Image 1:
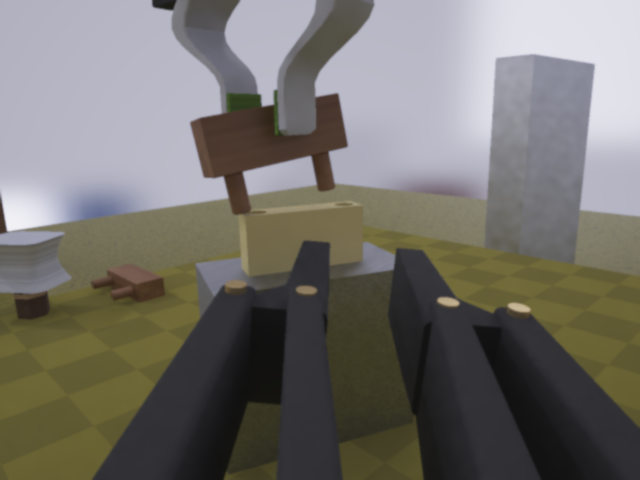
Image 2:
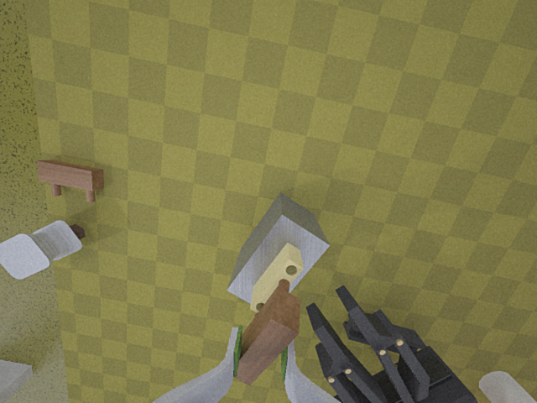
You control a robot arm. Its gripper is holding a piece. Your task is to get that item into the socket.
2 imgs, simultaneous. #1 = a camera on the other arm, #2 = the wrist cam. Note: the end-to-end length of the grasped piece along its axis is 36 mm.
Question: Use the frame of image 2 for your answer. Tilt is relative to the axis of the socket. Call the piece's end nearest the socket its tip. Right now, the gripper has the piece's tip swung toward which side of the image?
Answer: Right

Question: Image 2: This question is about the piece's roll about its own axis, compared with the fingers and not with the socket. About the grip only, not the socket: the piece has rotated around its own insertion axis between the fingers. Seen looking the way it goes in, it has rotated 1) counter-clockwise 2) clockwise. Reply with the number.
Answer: 2

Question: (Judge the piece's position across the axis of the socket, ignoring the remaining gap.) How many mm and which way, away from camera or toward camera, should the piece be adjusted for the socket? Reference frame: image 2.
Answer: 5.8 mm toward the camera.

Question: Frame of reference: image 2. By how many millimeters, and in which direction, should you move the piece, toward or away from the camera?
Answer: 5.8 mm toward the camera

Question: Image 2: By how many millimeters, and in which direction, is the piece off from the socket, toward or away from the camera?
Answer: 5.8 mm away from the camera

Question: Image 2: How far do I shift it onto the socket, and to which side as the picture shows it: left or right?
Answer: 2.9 mm to the right

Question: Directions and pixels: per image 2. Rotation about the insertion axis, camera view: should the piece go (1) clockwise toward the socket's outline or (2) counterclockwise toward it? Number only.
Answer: 1

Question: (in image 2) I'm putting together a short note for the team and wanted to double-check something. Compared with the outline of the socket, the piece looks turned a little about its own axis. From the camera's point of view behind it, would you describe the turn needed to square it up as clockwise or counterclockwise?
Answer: Clockwise

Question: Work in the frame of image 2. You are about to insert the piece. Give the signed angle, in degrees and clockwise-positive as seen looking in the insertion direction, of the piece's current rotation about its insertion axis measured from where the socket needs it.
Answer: -6°

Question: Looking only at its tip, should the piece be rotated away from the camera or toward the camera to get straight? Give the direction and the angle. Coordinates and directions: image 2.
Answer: Away from the camera, 5°
